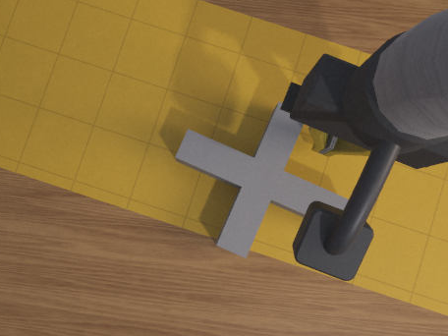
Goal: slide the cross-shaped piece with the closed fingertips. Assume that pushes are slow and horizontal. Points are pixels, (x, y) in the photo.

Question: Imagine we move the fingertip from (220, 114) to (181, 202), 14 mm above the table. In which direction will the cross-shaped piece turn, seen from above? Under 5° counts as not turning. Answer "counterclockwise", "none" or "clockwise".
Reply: counterclockwise

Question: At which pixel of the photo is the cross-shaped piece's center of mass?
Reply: (260, 180)

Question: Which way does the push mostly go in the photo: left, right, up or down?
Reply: down
